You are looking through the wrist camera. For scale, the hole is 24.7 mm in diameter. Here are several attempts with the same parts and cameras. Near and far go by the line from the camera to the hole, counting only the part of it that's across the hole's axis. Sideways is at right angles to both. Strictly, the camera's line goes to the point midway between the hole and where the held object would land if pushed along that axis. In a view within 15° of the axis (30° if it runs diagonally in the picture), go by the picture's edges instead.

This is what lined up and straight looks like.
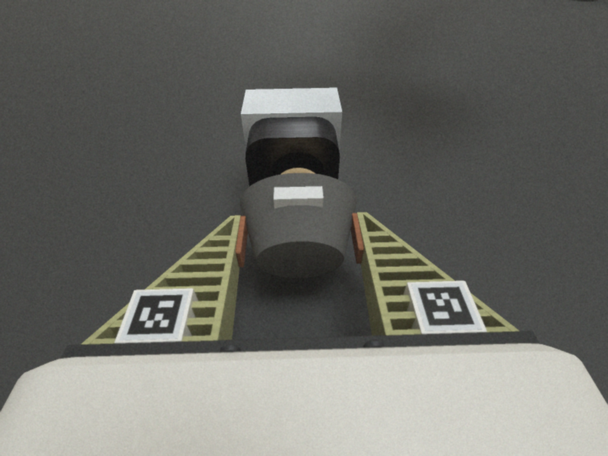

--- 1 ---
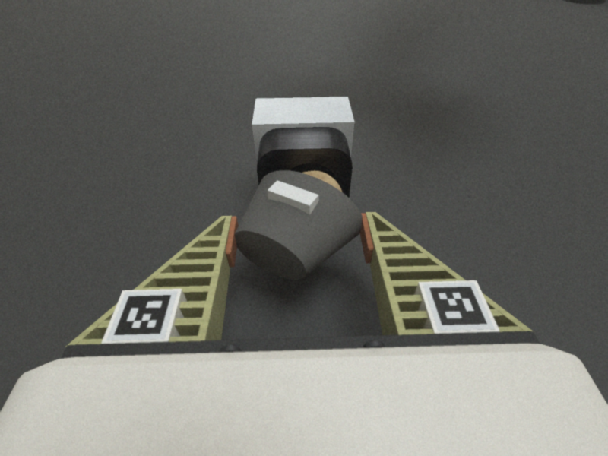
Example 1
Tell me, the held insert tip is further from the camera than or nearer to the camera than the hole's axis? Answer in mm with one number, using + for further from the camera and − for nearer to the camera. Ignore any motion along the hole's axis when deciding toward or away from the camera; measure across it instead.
-1.9
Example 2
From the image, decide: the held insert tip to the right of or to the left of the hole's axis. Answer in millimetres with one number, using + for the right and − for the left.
4.9
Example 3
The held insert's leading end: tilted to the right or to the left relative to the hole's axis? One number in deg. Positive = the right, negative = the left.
31
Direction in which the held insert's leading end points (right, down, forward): [0.49, -0.62, 0.61]

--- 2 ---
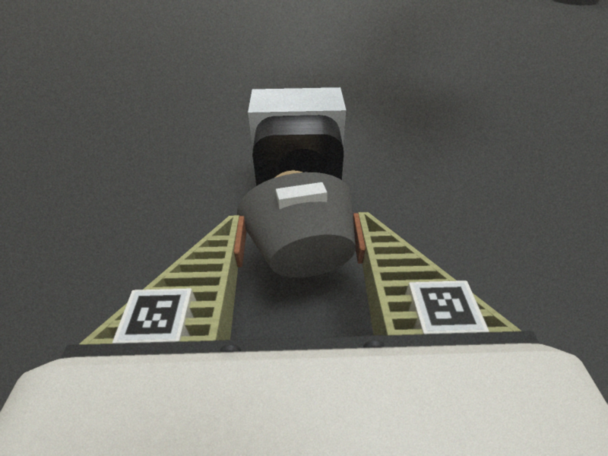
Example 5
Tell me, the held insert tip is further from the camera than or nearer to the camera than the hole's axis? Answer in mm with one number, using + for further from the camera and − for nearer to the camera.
-0.2
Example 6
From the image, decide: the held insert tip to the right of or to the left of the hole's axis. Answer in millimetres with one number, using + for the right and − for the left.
-5.7
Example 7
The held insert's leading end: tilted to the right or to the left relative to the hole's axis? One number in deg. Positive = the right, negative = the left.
-11
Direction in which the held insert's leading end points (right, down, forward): [-0.22, -0.64, 0.74]

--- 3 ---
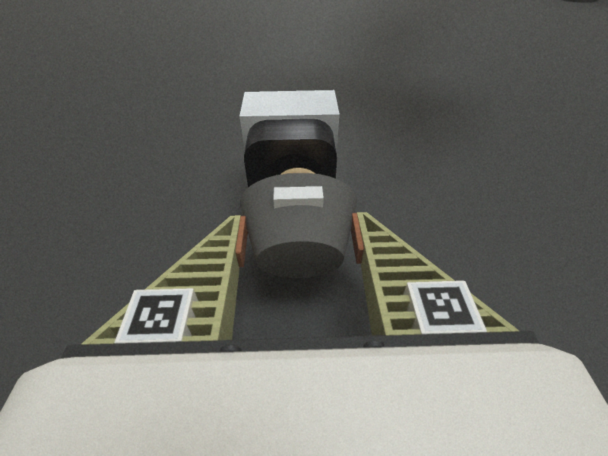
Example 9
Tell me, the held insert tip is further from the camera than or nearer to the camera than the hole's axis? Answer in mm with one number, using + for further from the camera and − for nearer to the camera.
-1.8
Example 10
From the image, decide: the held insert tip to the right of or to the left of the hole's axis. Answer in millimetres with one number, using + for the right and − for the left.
1.0
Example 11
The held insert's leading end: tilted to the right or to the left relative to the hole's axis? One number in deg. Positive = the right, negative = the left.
0
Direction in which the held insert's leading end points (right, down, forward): [-0.03, -0.71, 0.71]

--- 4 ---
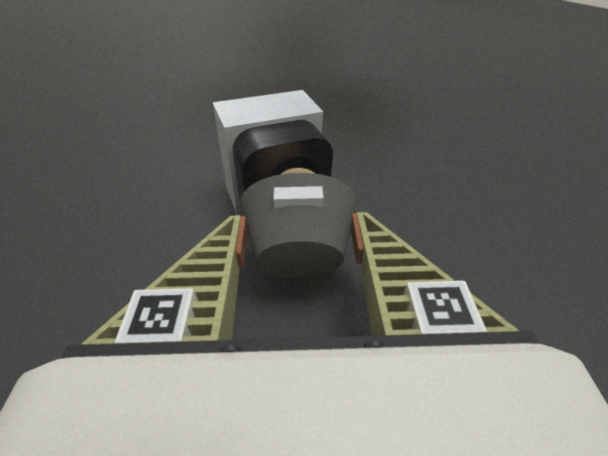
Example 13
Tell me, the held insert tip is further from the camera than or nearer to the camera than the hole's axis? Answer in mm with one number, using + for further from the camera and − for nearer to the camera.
-0.2
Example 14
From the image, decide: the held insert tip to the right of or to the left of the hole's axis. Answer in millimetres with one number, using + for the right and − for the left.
0.2
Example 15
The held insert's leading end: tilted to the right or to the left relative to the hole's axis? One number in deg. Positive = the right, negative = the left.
18
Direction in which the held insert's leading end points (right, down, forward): [-0.03, -0.71, 0.71]

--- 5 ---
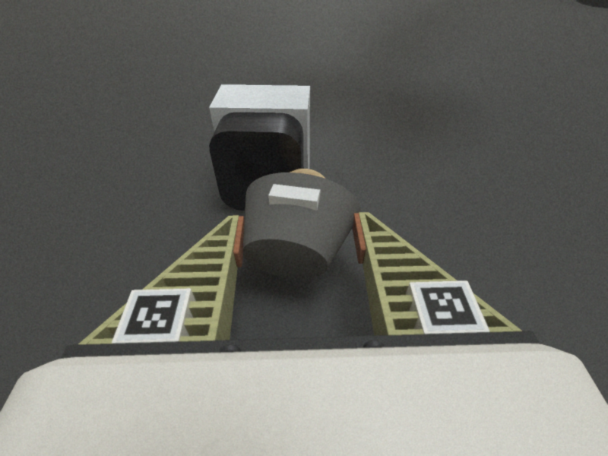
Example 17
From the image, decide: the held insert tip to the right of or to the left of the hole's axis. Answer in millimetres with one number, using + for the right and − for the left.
21.0
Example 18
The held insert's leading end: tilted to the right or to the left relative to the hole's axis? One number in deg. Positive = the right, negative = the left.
8
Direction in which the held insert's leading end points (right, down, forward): [0.20, -0.69, 0.70]

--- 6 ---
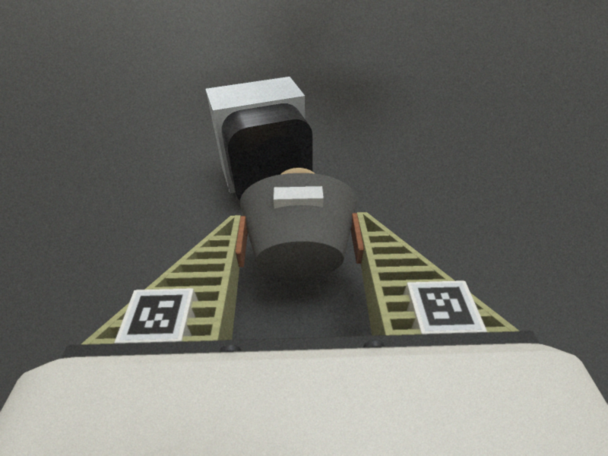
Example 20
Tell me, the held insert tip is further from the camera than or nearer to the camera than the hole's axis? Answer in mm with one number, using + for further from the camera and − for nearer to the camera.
-0.8
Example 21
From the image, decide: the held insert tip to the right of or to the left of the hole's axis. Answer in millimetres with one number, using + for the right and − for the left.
2.7
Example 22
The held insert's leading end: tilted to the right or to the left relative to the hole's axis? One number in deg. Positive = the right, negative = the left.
16
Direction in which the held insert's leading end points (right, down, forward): [-0.03, -0.71, 0.71]

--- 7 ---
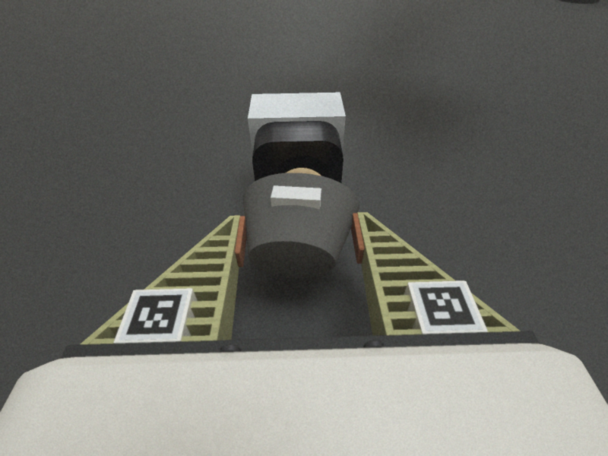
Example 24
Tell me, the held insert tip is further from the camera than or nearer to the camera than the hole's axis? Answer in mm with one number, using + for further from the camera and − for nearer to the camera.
-4.1
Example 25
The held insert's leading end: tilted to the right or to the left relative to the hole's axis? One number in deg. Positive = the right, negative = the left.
7
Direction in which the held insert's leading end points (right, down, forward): [0.10, -0.71, 0.70]
